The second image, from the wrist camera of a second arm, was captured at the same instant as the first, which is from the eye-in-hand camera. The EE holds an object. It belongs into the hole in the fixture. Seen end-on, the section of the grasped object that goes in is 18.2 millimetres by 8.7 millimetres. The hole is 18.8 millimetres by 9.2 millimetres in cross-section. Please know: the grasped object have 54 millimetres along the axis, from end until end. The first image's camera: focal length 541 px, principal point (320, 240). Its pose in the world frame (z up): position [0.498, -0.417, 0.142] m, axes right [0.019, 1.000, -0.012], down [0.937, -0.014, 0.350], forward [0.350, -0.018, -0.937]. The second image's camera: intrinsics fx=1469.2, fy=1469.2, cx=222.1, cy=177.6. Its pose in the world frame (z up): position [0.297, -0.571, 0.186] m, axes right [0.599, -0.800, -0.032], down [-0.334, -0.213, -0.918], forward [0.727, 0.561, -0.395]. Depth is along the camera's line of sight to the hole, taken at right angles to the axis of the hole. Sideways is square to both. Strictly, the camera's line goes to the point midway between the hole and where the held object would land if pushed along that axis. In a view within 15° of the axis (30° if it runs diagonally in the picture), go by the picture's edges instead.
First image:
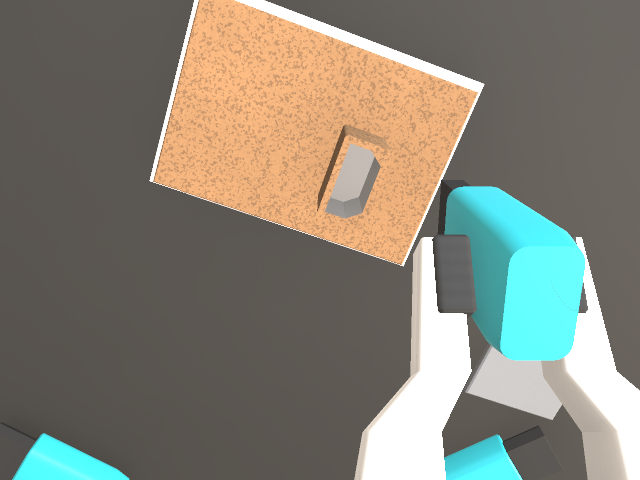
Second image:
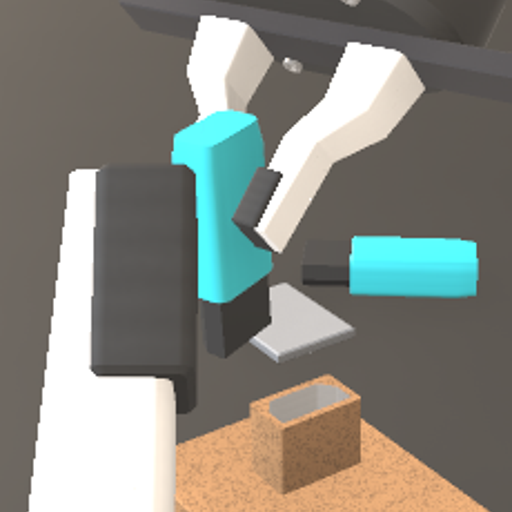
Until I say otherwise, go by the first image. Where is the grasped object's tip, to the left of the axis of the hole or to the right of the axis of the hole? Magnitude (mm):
right, 19.3 mm

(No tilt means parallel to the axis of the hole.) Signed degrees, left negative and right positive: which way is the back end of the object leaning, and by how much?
+2°

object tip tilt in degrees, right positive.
-2

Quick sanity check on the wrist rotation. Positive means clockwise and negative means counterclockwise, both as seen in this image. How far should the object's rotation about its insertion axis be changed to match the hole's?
19°

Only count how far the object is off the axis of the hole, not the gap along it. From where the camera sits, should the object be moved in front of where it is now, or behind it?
in front

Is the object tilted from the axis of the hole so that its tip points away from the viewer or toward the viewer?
away

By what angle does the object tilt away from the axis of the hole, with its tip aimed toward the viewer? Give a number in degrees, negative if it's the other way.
-3
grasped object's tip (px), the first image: (456, 215)
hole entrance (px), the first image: (354, 184)
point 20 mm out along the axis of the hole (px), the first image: (358, 207)
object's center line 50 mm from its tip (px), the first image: (531, 294)
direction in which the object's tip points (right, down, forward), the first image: [0.00, -0.29, 0.96]
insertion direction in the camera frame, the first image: [0.01, -0.35, 0.94]
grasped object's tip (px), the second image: (234, 336)
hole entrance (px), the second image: (305, 400)
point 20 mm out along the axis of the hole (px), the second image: (304, 322)
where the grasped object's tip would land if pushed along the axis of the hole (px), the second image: (234, 356)
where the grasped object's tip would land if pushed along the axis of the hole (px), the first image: (451, 209)
